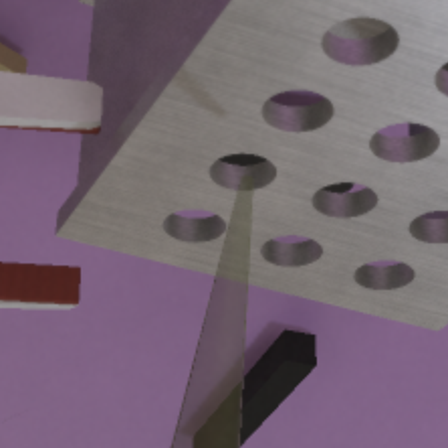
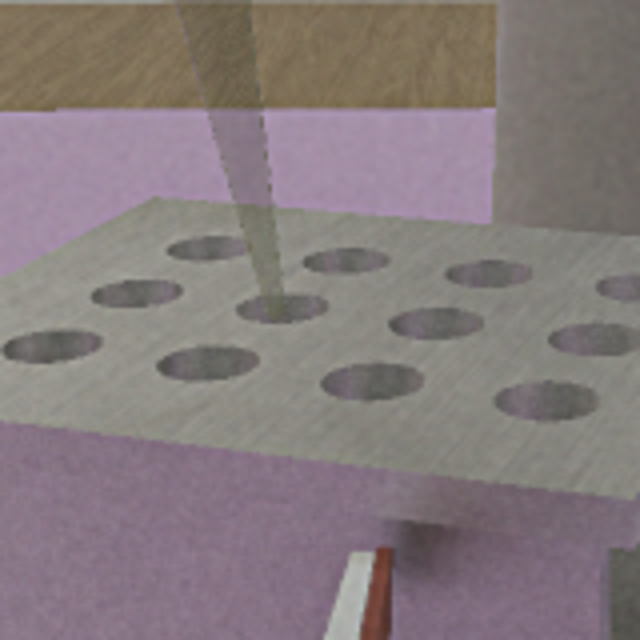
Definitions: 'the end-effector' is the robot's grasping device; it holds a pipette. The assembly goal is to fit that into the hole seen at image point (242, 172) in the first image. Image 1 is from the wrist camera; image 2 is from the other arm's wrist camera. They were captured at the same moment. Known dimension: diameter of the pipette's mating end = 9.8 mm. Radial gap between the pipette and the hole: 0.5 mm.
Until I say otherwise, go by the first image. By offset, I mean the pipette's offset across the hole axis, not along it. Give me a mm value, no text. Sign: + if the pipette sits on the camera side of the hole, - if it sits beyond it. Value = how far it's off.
10

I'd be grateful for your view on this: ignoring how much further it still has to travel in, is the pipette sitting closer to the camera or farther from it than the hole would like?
closer

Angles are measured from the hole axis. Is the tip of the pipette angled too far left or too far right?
Too far right

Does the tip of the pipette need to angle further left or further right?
Further left

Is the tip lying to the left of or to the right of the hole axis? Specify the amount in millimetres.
Right, 1 mm

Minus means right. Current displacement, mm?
-1 mm

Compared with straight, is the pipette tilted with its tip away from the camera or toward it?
It's tilted with its tip away from the camera.

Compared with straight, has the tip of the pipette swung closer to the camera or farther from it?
farther
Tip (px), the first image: (247, 179)
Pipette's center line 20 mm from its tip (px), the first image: (230, 287)
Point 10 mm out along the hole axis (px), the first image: (242, 226)
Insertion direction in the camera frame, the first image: [0.03, -0.78, 0.62]
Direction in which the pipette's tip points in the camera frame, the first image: [0.15, -0.68, 0.72]
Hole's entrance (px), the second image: (373, 381)
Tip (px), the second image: (276, 314)
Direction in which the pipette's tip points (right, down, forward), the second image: [0.13, 0.92, 0.38]
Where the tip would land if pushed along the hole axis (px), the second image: (279, 384)
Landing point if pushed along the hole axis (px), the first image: (247, 138)
